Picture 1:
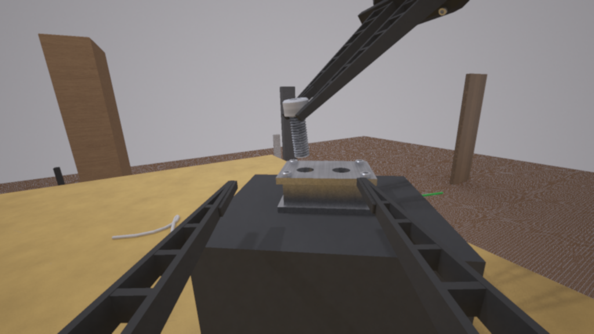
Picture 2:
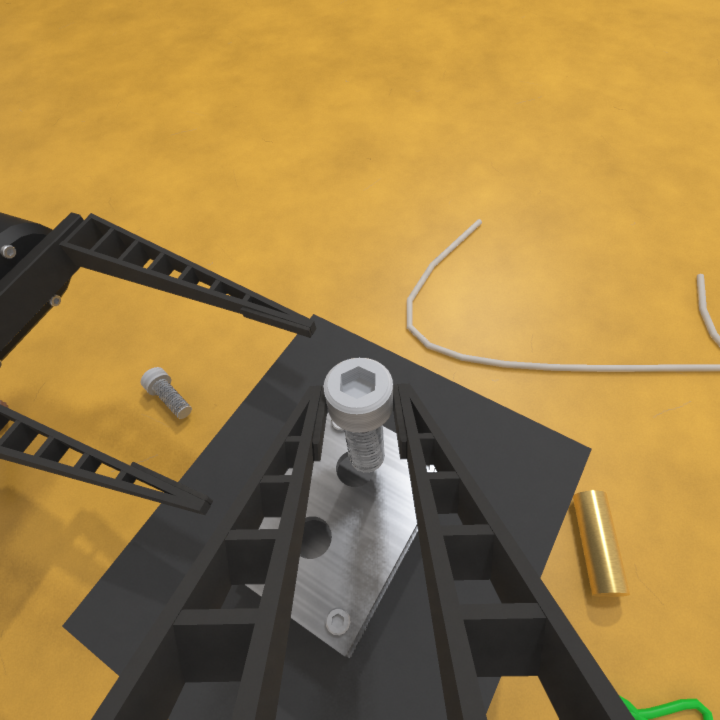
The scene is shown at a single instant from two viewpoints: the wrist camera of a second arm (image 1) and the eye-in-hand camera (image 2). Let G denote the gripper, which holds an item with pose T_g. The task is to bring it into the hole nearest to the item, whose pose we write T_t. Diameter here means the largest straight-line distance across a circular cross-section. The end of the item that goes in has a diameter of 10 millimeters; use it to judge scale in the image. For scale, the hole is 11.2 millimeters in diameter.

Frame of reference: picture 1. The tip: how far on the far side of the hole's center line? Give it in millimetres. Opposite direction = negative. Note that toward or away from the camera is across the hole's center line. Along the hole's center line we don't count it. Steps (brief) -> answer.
Picture 1: tip at (302, 155), hole at (305, 169)
Picture 2: tip at (366, 456), hole at (355, 468)
Let g be the gap along the axis, d the offset away from picture 1's camera, and s the offset to the right in picture 1
s ≈ -1.7 mm
In picture 1 it looks 9.1 mm out along the axis: 0.96 g + 0.28 d = 9.1
In picture 2 it looks 3.7 mm across the axis (right is positive): 0.84 d - 0.55 s = 3.7
Solving: g = 8.5 mm, d = 3.3 mm
=> 3.3
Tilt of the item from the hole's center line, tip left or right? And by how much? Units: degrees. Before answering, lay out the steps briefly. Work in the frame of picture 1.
Tip at (302, 155)
30 mm back along its center line: (296, 108)
If it were straight, that would be at (301, 107)
The difference has a component of 4.6 px left
At about 1.65 px/mm, that's 4.6 / 1.65 = 2.8 mm
Its rear end leans asin(2.8 / 30) = 5° that way, so its tip points right
=> right, 5 deg
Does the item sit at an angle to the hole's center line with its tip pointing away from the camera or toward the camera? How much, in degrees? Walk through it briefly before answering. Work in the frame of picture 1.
If it were straight, the item would be seen about 77° from end-on
It's seen about 73° from end-on
Its rear end leans 77 - 73 = 4° toward the camera, so its tip points away from the camera
=> away, 4 deg
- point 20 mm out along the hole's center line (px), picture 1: (304, 138)
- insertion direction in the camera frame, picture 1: [0.03, 0.96, 0.27]
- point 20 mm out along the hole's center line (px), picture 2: (351, 441)
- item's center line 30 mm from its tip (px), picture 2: (359, 395)
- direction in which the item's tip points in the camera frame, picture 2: [0.07, 0.62, 0.78]
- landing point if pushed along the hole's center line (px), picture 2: (367, 467)
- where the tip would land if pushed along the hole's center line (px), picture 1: (302, 168)
